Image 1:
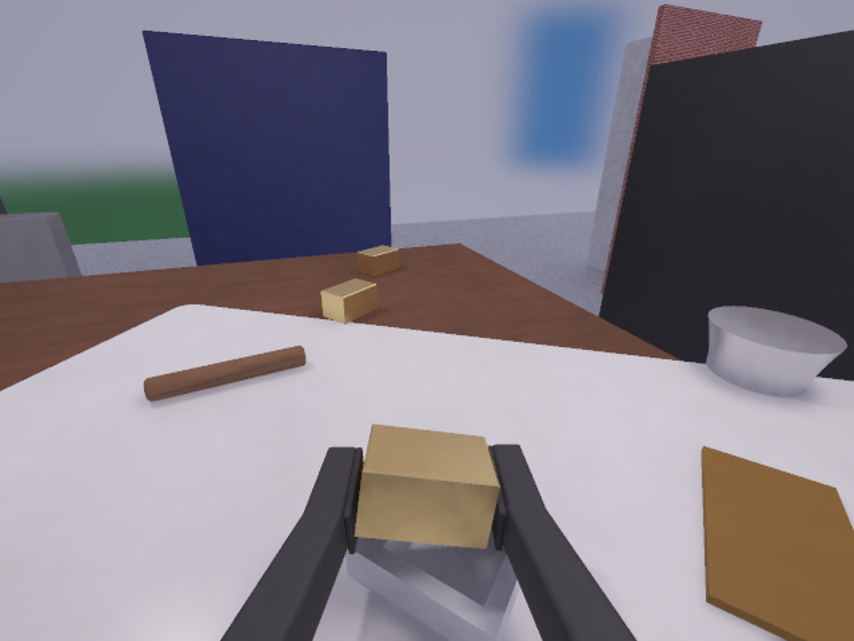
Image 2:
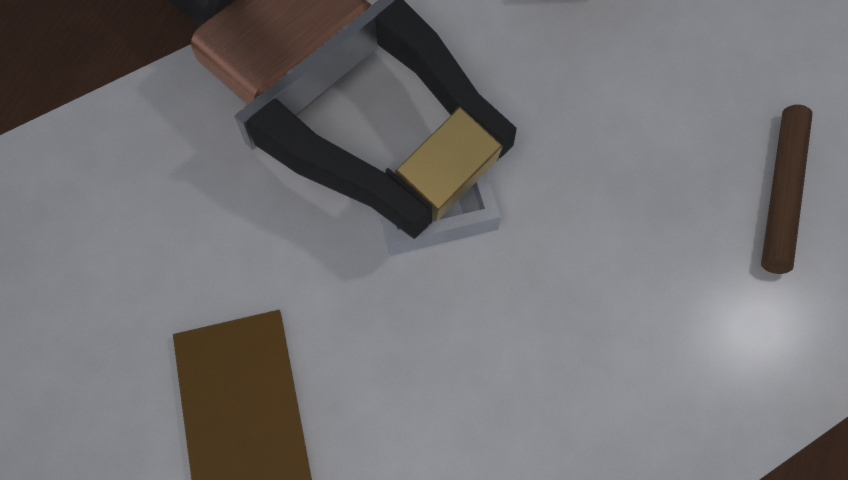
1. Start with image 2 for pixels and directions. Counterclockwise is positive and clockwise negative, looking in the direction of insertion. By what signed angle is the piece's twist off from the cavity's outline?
+31°

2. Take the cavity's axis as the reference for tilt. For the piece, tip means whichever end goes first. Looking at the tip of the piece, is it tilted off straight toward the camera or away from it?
Away

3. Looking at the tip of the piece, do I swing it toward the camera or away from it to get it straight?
Toward

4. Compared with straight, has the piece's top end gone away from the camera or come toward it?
Toward

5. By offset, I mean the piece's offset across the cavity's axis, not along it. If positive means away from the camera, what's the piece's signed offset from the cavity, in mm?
+5 mm

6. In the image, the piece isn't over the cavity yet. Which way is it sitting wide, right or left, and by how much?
Right, 5 mm

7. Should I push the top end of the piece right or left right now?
Left

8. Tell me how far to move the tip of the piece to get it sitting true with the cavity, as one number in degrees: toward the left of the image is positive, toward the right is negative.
-2°

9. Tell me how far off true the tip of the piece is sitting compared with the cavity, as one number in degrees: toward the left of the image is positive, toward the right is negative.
2°
